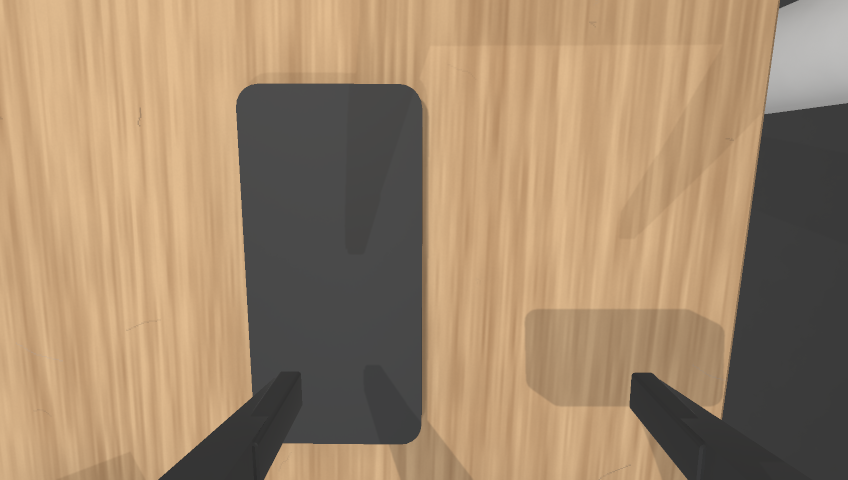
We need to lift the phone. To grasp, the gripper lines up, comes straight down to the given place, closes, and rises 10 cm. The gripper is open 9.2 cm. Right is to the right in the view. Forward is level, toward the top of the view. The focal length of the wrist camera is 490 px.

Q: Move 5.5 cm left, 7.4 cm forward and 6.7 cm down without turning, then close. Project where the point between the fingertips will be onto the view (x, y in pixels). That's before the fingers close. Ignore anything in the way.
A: [314, 131]

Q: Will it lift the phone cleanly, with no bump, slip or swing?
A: Yes.

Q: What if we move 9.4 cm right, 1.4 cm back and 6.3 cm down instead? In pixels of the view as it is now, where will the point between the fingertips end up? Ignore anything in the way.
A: [684, 351]

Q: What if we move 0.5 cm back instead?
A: [465, 406]

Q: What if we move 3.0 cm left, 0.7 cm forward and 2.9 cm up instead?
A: [341, 420]
